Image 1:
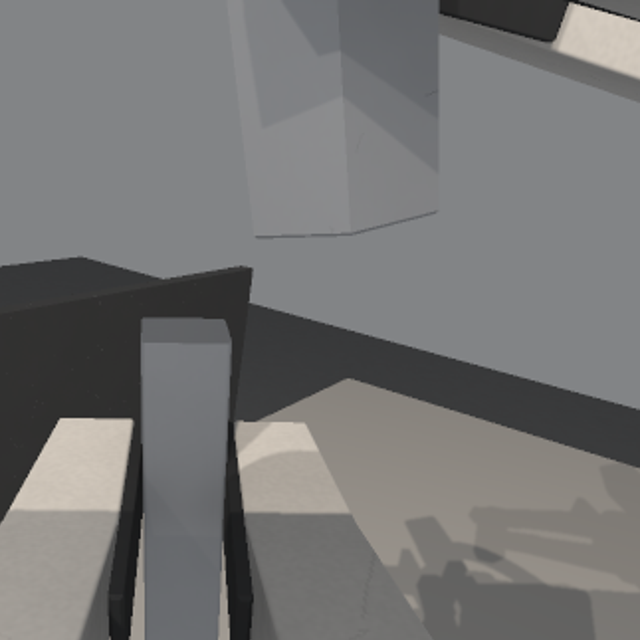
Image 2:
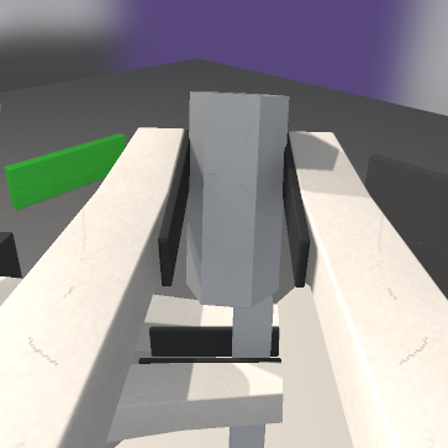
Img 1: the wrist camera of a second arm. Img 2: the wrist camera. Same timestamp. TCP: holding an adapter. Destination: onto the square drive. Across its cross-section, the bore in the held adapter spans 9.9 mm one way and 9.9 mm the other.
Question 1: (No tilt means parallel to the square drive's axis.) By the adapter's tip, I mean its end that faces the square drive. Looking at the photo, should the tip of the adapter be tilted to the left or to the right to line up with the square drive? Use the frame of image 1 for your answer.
To the left.
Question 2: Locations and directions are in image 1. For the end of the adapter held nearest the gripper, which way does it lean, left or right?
left
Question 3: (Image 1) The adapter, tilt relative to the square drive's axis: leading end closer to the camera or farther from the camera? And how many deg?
1° farther
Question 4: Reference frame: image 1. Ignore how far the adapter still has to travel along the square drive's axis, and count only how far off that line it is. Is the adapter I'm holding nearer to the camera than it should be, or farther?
It's nearer than it should be.
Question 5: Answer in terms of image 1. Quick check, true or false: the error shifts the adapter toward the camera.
True
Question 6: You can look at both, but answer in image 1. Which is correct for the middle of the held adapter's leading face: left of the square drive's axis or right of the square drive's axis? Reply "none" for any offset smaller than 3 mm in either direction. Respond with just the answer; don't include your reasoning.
Right
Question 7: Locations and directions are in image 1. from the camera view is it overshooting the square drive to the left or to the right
to the right
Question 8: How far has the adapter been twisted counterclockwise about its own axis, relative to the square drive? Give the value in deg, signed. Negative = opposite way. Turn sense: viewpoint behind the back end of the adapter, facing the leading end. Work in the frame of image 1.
-8
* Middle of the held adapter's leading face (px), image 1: (340, 218)
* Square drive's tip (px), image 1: (185, 330)
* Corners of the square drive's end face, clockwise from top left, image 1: (142, 317), (224, 318), (232, 343), (140, 342)
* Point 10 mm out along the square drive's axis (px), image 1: (186, 234)
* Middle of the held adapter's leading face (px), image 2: (231, 288)
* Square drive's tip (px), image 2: (253, 296)
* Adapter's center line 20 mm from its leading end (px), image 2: (235, 193)
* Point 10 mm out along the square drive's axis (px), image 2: (254, 261)
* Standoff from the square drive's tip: 12.7 mm
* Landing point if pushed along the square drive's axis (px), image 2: (230, 338)
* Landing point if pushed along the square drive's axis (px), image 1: (326, 346)
